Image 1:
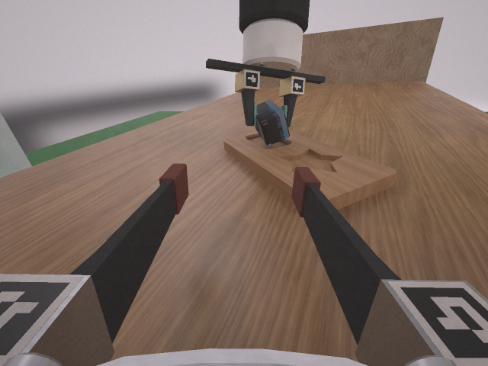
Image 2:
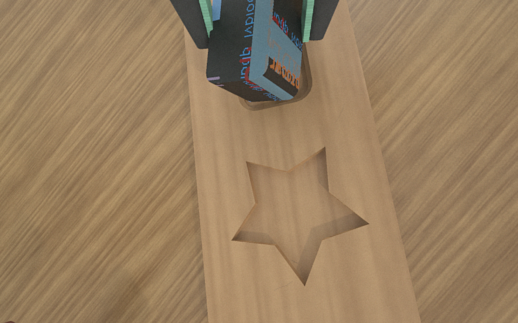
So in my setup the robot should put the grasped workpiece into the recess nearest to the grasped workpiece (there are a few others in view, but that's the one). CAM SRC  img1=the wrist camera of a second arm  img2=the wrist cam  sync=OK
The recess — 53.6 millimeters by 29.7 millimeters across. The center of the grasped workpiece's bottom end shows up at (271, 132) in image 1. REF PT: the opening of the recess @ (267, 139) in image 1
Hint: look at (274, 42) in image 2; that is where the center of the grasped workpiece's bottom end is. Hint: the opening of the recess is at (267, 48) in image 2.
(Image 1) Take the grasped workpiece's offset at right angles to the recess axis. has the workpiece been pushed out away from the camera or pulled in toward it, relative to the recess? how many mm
pulled in toward the camera, 1.4 mm
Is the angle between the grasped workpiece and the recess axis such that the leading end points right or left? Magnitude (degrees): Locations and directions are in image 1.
Right, 12.8°
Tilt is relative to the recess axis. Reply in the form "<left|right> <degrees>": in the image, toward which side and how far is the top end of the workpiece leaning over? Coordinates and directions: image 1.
left 12.8
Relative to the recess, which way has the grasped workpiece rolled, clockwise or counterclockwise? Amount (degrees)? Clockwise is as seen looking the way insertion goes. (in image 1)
Clockwise, 15.4°
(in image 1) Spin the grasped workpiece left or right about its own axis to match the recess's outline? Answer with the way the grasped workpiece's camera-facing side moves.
Right
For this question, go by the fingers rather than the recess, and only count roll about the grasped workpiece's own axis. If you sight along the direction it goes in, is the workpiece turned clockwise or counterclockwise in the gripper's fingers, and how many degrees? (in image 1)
Clockwise, 9.6 degrees
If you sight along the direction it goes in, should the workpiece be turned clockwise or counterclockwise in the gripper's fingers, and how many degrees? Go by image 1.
Counterclockwise, 9.6 degrees
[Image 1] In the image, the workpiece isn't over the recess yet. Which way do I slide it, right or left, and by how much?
Left, 5.6 mm
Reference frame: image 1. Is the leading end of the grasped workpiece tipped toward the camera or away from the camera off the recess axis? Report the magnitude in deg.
Away, 10.7°
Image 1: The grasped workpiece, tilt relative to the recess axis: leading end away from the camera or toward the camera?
Away
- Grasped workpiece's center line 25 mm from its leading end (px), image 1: (265, 110)
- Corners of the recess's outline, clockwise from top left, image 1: (244, 136), (266, 131), (292, 142), (268, 149)
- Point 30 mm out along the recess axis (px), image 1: (265, 112)
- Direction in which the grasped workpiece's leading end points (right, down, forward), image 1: [0.31, 0.74, 0.60]
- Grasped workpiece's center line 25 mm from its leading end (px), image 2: (240, 10)
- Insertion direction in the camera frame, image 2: [0.25, 0.17, 0.95]
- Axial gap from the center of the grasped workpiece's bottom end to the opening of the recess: 8.4 mm
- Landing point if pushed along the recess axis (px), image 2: (277, 53)
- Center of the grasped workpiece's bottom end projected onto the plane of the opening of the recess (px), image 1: (272, 139)
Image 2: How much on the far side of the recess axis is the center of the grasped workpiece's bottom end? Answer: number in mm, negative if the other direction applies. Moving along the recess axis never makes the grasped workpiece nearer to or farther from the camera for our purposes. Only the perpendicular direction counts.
-4.7
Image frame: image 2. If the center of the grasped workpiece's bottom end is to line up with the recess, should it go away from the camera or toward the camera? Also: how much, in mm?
Away, 4.7 mm
